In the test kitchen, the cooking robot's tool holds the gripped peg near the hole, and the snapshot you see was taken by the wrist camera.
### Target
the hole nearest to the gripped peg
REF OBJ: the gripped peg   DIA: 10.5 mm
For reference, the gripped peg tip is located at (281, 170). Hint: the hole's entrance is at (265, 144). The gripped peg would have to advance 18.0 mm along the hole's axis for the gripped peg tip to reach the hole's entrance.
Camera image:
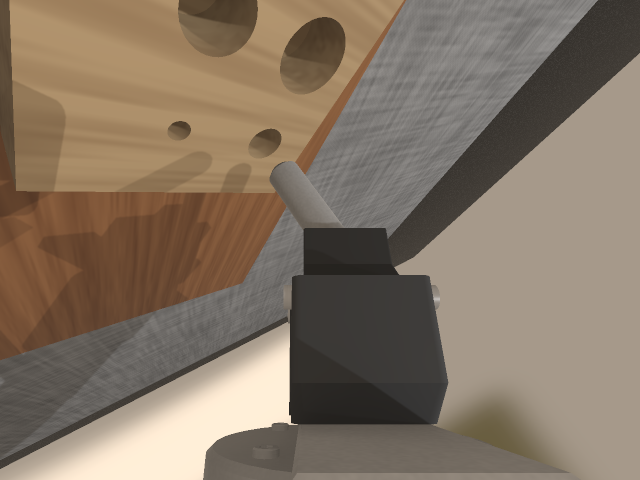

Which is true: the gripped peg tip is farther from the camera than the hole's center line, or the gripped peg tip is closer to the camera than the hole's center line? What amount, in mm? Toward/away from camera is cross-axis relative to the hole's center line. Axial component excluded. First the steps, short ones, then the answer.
Tip at (281, 170), hole at (265, 144)
Gap along the axis ≈ 18.0 mm
Pushed straight in, it lands at (256, 133)
Its miss has a component of 13.9 px closer to the camera
Scale that way ≈ 1.92 px/mm
Offset = 13.9 / 1.92 = 7.2 mm
Final answer: Closer, 7.2 mm
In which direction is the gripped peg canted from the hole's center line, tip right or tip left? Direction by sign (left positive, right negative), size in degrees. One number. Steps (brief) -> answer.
Tip at (281, 170)
20 mm back along its center line: (313, 215)
If it were straight, that would be at (312, 216)
The difference has a component of 1.6 px right
At about 3.27 px/mm, that's 1.6 / 3.27 = 0.5 mm
Its rear end leans asin(0.5 / 20) = 1° that way, so its tip points left
Final answer: 1
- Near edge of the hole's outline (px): (257, 133)
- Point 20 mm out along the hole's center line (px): (291, 183)
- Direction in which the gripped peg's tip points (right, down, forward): [-0.53, -0.78, 0.33]
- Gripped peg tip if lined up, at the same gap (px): (288, 179)
